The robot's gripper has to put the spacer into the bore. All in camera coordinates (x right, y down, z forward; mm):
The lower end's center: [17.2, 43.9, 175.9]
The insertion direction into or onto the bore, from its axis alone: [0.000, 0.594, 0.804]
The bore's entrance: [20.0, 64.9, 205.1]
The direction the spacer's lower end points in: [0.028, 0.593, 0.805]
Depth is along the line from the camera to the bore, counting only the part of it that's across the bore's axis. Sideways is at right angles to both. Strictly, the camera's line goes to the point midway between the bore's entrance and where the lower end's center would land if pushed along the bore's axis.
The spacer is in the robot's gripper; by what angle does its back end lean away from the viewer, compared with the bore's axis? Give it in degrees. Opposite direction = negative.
-1
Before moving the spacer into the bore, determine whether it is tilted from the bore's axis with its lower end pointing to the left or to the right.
right
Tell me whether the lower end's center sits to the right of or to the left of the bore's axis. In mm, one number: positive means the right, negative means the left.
-2.6
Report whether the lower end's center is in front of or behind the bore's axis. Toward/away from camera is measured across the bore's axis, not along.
in front
